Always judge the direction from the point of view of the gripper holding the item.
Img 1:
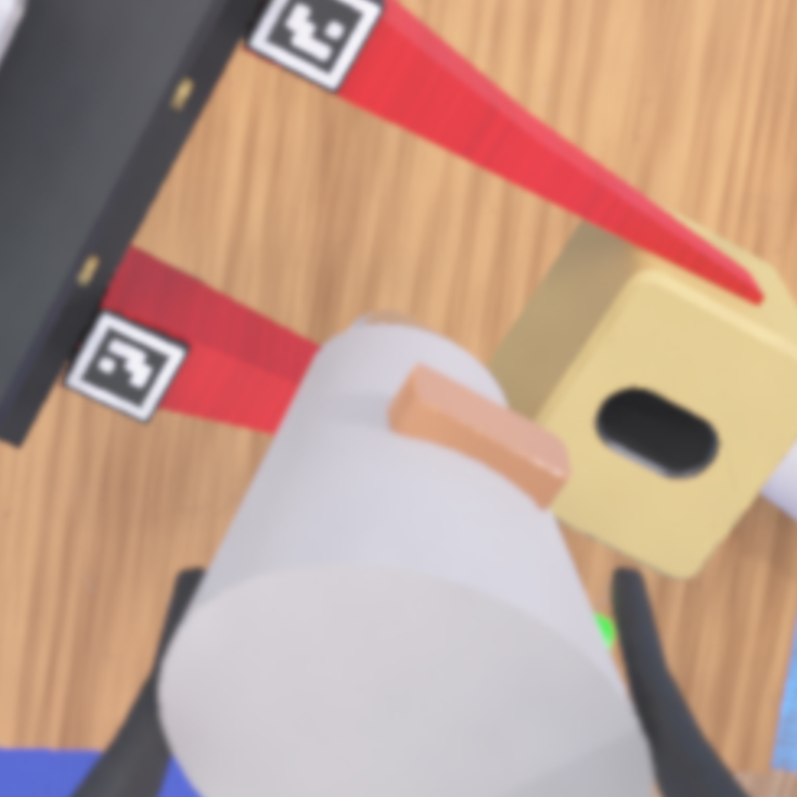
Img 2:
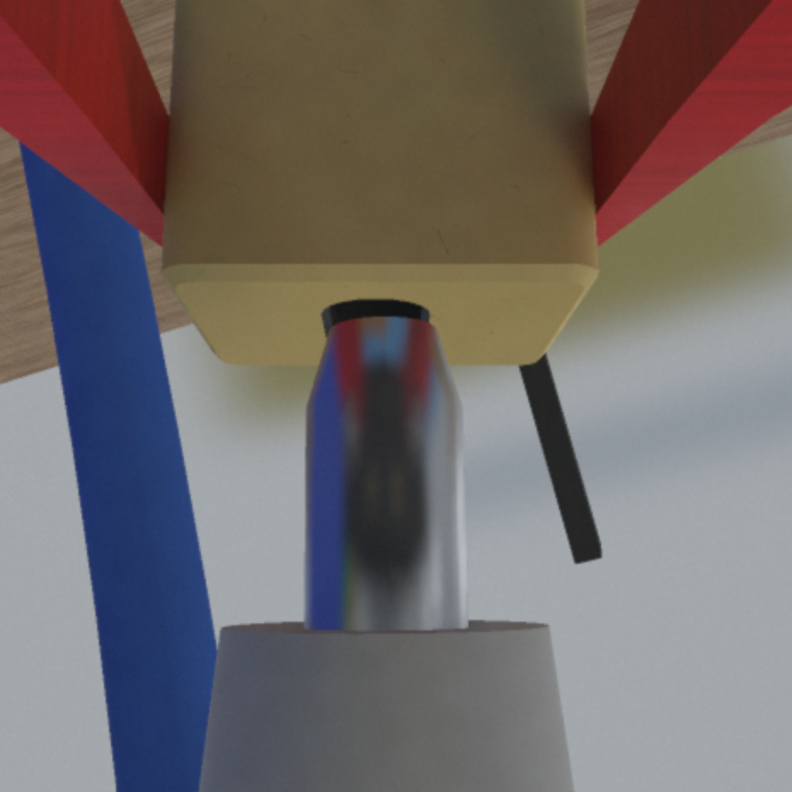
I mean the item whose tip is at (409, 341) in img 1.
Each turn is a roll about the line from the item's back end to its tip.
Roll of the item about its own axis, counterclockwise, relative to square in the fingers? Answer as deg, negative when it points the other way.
-31
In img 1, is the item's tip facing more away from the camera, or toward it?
away
